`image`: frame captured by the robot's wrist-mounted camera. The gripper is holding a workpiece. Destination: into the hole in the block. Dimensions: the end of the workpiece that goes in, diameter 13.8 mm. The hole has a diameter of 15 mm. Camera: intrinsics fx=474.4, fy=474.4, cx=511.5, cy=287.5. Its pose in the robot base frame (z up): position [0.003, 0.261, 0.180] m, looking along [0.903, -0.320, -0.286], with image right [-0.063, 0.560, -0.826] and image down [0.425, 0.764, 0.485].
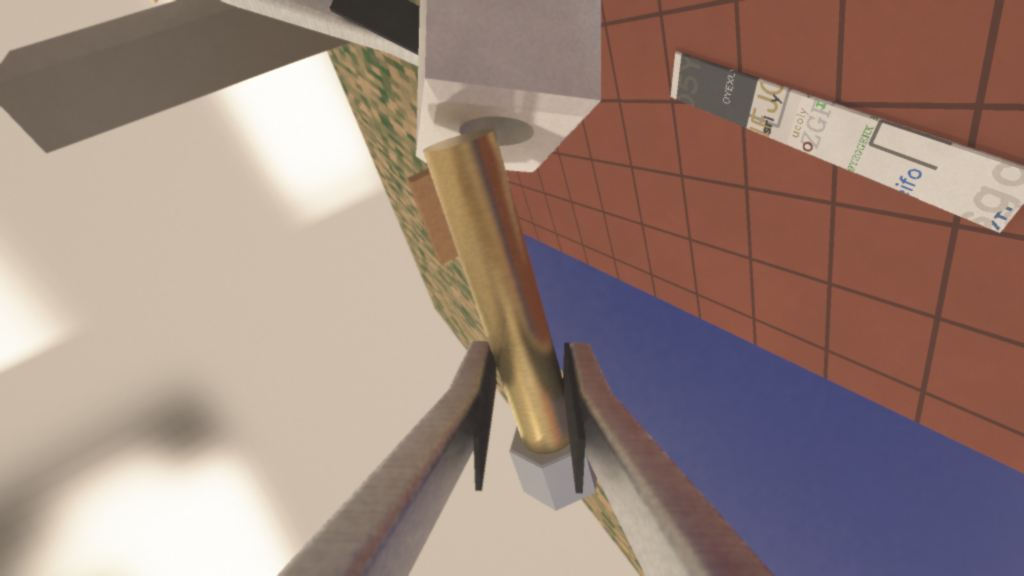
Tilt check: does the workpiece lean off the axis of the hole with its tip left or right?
Left
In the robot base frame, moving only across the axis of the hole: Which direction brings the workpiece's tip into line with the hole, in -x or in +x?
+x
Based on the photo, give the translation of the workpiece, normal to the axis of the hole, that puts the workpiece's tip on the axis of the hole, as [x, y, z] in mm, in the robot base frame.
[6.4, 1.8, -7.4]
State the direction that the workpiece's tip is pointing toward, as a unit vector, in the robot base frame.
[-0.73, -0.68, -0.09]
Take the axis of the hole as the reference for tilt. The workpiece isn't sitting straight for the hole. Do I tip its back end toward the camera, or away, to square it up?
Toward
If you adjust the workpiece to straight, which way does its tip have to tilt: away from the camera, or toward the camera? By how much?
Away from the camera, 28 degrees
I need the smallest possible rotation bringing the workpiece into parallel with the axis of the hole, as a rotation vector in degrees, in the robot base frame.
[17, -21, 19]
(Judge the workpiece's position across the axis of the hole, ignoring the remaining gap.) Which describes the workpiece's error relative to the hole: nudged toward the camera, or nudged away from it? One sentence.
It's nudged toward the camera.
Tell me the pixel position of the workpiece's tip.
[458, 139]
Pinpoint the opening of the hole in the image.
[496, 132]
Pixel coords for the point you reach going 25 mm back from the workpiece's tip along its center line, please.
[496, 261]
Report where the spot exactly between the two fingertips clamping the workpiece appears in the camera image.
[529, 363]
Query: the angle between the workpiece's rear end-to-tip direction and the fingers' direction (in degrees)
97
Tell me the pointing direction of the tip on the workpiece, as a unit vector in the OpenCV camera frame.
[-0.26, -0.87, -0.42]
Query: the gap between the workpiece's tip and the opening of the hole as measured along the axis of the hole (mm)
4.4
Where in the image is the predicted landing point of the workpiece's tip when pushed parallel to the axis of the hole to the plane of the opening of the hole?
[459, 116]
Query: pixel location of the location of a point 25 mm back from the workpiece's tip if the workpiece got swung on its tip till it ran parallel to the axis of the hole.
[456, 275]
